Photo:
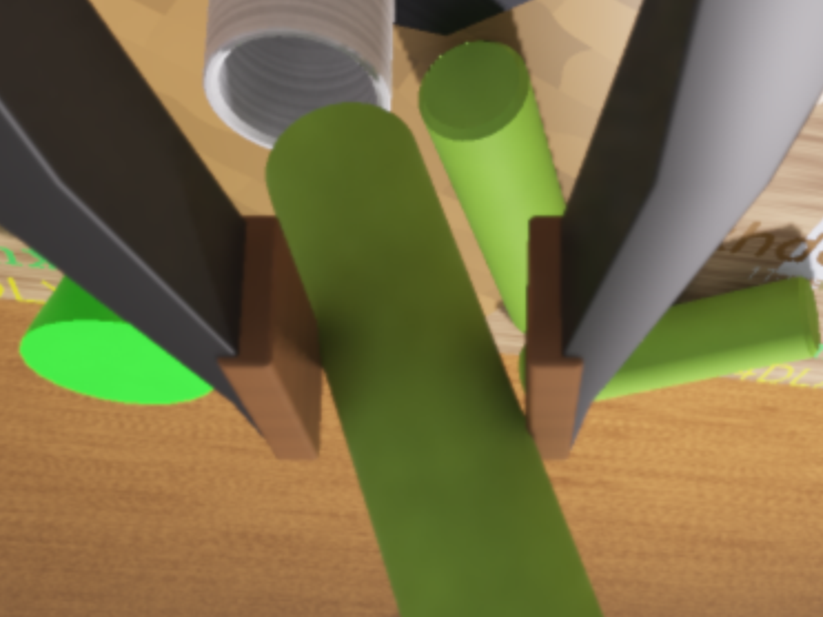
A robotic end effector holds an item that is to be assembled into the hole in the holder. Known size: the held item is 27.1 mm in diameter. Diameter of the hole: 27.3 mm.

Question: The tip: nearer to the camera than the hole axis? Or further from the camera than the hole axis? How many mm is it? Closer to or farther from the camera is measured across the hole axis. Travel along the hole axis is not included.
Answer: 0 mm
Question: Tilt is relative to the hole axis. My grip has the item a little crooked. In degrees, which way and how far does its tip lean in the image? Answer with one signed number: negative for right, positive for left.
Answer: 16°
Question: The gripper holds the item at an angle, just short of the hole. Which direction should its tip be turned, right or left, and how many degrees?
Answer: Right, 16 degrees
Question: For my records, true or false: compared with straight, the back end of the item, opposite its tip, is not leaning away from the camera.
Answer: True
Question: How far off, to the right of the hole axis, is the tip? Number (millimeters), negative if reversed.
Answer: 8
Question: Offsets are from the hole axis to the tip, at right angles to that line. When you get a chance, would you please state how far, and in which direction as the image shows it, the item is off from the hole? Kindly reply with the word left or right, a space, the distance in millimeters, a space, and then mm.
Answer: right 8 mm
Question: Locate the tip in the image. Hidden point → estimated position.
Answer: [340, 161]
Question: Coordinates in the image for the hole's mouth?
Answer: [298, 99]
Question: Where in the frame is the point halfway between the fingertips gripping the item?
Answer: [423, 398]
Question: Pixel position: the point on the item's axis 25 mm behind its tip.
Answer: [378, 269]
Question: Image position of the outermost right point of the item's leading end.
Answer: [403, 157]
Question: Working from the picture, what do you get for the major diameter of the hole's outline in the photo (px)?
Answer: 161
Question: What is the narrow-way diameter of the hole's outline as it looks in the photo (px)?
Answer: 104
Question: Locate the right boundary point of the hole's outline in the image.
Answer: [376, 109]
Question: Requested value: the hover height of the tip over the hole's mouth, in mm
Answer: 11
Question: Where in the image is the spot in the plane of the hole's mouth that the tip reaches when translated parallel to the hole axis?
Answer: [342, 105]
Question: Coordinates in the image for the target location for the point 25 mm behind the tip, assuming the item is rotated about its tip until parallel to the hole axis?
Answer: [335, 292]
